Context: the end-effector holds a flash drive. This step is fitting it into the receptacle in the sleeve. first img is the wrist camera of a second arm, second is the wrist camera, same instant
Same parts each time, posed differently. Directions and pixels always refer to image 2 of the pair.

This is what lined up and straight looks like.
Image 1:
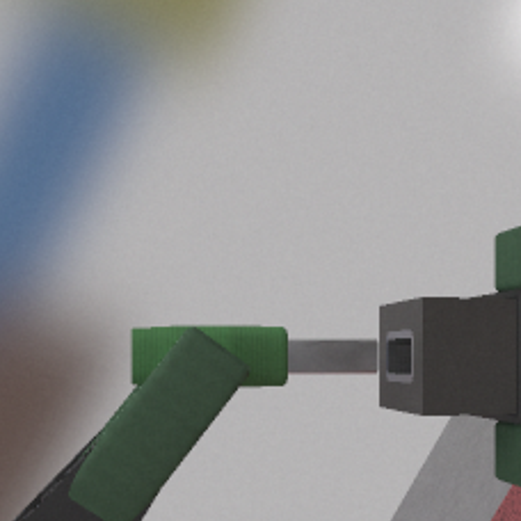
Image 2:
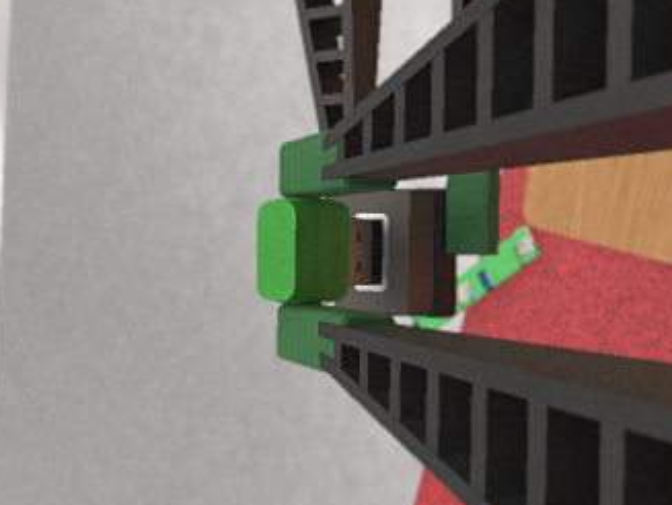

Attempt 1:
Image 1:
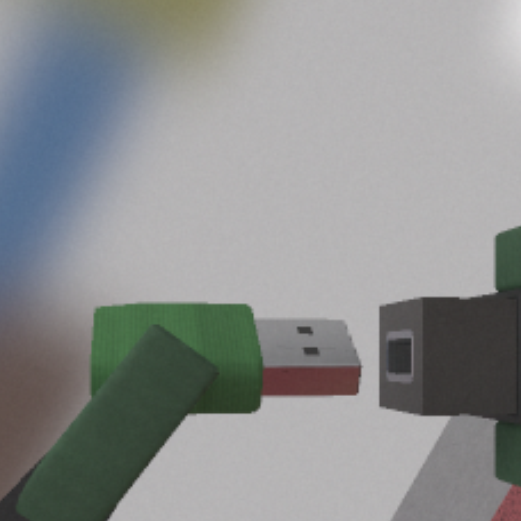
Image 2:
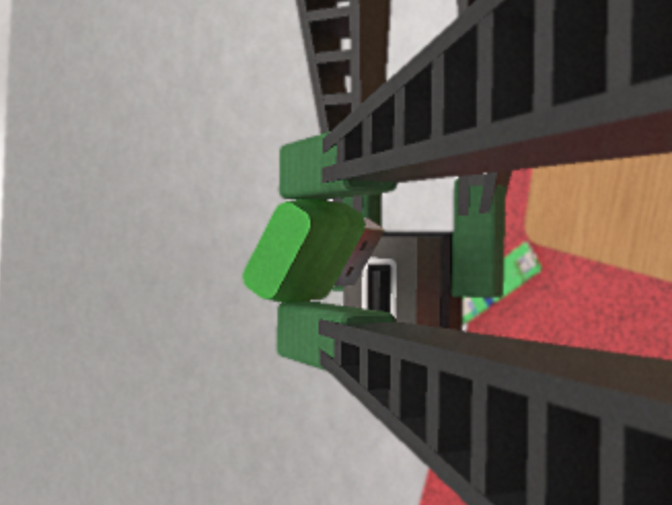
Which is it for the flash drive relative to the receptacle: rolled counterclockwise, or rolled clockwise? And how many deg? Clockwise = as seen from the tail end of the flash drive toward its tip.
30° clockwise
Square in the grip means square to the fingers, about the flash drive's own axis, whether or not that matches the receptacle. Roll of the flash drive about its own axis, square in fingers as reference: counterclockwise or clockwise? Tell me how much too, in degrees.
30° clockwise
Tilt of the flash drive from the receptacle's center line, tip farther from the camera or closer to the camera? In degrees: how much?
0°
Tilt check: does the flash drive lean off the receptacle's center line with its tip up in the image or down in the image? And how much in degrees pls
0°
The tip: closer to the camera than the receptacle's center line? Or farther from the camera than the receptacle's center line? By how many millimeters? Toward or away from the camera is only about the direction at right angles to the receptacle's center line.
0.5 mm closer
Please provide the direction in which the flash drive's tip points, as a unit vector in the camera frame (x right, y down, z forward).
[0.52, 0.00, 0.86]

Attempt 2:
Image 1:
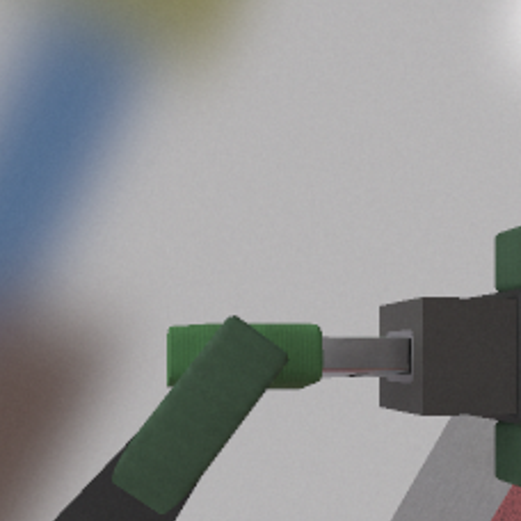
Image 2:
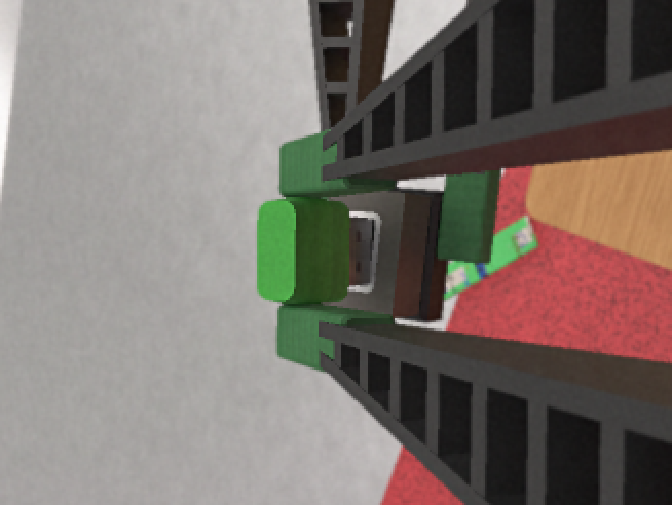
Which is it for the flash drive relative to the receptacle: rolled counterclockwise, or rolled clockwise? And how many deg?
6° counterclockwise
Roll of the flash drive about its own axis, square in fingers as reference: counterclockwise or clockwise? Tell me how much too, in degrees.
0°
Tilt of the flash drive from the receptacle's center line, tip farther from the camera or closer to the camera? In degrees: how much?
0°
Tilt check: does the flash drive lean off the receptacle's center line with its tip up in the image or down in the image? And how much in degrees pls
0°
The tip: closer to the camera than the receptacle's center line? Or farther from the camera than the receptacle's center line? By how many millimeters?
0.2 mm closer
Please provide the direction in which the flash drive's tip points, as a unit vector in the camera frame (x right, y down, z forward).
[0.52, 0.00, 0.86]

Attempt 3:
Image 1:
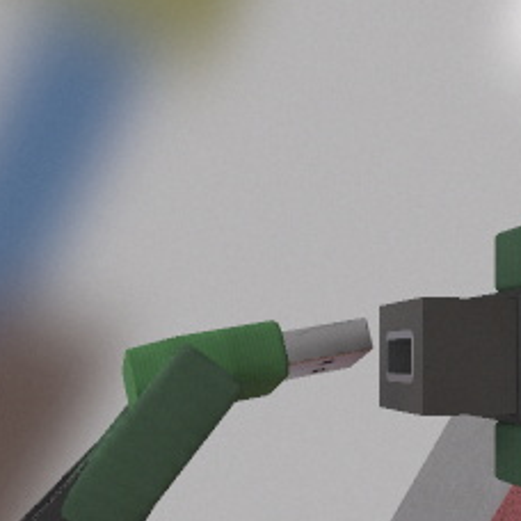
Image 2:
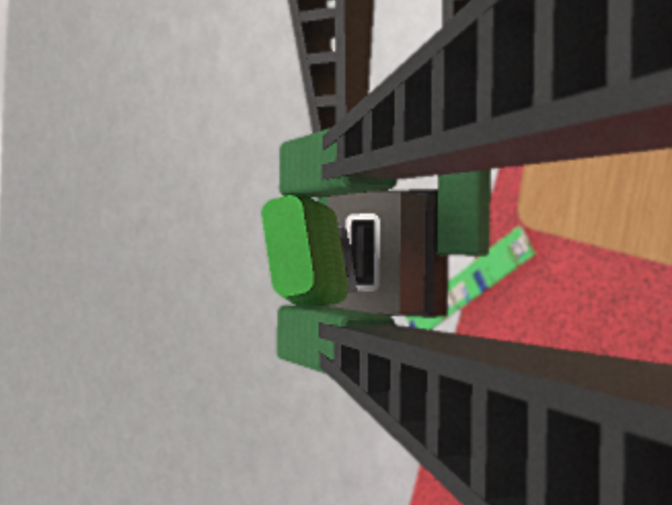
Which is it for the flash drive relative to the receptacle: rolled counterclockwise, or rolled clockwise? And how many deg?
12° counterclockwise
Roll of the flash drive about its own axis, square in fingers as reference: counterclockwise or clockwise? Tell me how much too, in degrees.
12° counterclockwise
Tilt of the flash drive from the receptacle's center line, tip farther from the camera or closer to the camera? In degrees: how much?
11° farther
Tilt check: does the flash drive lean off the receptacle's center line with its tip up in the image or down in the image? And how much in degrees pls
5° down
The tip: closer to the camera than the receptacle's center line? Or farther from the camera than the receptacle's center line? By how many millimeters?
1.9 mm farther
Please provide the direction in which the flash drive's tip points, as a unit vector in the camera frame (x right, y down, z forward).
[0.35, 0.09, 0.93]
